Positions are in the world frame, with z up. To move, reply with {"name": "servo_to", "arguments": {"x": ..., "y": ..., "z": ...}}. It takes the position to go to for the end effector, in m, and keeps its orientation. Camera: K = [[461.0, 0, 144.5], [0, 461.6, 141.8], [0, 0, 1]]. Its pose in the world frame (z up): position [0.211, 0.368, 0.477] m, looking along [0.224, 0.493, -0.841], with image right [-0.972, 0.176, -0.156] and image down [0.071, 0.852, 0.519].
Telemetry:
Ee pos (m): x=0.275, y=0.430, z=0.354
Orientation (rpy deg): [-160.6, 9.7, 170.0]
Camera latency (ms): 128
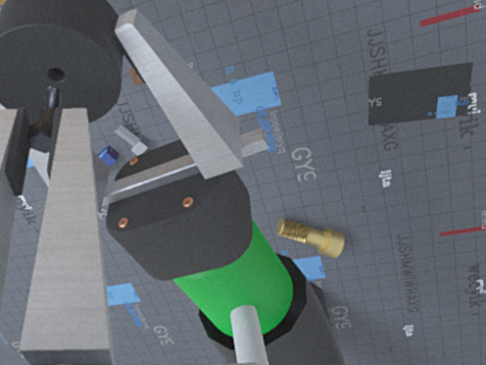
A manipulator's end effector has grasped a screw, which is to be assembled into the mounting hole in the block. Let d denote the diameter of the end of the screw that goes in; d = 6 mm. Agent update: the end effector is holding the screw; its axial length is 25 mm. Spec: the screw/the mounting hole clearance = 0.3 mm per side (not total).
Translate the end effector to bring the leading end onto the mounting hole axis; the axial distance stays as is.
{"name": "servo_to", "arguments": {"x": 0.276, "y": 0.431, "z": 0.354}}
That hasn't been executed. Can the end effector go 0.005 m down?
{"name": "servo_to", "arguments": {"x": 0.275, "y": 0.430, "z": 0.349}}
